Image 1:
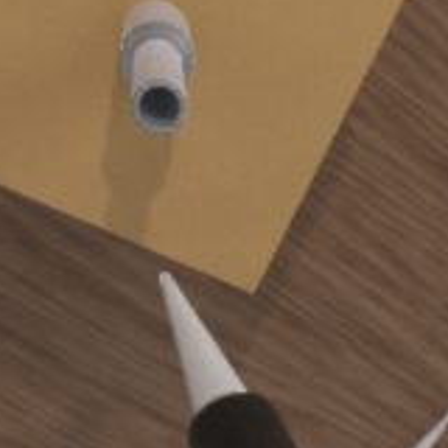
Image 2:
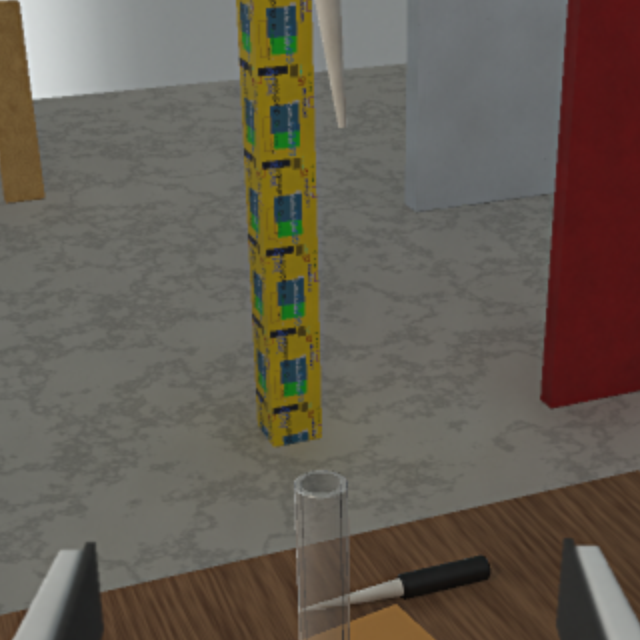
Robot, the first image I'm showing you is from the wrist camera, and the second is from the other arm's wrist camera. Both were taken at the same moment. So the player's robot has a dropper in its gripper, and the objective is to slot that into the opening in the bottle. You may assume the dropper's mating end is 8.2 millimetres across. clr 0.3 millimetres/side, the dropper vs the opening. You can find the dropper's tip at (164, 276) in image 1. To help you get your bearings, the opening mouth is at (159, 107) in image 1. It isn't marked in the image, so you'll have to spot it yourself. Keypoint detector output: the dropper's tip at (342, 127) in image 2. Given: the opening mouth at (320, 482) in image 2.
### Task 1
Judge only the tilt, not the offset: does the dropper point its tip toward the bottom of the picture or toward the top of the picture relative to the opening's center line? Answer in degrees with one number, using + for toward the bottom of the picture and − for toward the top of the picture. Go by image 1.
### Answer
-3
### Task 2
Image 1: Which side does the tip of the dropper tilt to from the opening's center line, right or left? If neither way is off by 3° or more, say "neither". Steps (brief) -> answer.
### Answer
Tip at (164, 276)
30 mm back along its center line: (203, 363)
If it were straight, that would be at (167, 355)
The difference has a component of 35.4 px right
At about 7.36 px/mm, that's 35.4 / 7.36 = 4.8 mm
Its tail end leans asin(4.8 / 30) = 9° that way, so its tip points left
=> left
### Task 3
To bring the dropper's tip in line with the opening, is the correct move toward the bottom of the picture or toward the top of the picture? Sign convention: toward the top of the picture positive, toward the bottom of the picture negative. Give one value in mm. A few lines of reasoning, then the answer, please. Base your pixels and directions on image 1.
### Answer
Tip at (164, 276), opening at (159, 107)
Gap along the axis ≈ 75.8 mm
Pushed straight in, it lands at (159, 153)
Its miss has a component of 46.0 px toward the bottom of the picture
Scale that way ≈ 4.66 px/mm
Offset = 46.0 / 4.66 = 9.9 mm
=> 9.9
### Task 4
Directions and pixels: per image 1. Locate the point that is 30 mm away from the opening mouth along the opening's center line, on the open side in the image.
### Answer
(161, 142)
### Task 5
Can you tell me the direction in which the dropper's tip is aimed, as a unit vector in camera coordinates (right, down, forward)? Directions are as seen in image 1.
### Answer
[-0.30, -0.50, 0.81]
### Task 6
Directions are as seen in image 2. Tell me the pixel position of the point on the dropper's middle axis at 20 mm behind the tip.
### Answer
(330, 20)
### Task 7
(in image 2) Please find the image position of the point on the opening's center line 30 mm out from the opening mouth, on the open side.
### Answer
(317, 357)
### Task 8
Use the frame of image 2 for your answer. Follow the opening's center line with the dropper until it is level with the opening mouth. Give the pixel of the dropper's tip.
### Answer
(347, 463)
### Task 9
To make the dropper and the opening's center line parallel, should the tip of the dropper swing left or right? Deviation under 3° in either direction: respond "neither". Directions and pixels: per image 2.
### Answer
left
